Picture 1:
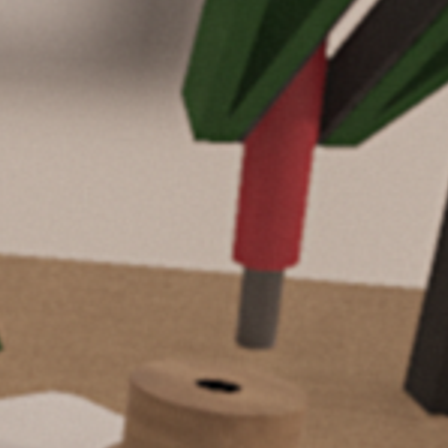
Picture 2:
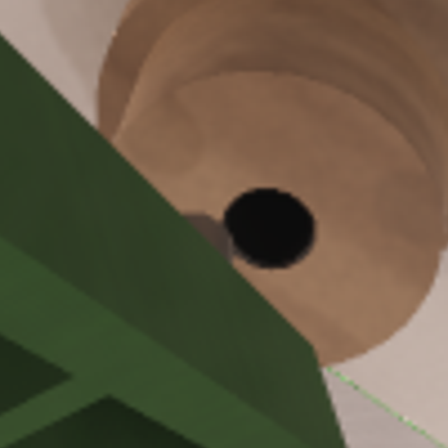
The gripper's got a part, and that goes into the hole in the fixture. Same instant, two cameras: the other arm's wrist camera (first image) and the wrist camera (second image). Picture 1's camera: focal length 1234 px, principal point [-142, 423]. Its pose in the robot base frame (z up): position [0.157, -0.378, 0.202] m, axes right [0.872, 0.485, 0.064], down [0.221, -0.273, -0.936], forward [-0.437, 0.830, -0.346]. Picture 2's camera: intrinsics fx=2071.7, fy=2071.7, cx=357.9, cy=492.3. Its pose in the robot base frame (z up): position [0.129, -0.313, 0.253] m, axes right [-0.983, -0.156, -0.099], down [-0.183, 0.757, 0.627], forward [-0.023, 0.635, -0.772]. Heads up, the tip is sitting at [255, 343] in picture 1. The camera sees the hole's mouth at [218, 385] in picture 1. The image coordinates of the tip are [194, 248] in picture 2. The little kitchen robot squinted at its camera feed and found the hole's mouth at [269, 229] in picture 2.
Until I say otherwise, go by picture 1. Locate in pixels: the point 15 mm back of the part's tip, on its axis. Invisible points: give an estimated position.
[272, 193]

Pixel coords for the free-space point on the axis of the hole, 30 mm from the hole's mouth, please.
[271, 79]

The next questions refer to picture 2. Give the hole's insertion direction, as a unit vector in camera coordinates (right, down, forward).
[0.10, -0.63, 0.77]

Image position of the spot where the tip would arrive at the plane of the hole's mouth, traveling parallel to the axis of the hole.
[212, 189]

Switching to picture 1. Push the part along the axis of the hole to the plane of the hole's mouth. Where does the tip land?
[245, 396]

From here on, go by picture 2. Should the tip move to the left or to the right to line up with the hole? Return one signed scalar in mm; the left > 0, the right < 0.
-3.3

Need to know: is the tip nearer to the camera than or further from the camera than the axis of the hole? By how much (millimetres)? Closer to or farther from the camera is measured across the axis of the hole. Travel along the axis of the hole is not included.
1.4 mm nearer

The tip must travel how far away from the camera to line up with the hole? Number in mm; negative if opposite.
1.4

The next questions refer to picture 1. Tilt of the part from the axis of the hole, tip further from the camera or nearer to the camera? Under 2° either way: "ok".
Further

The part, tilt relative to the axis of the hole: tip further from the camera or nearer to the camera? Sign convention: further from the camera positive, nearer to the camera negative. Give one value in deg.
8.8
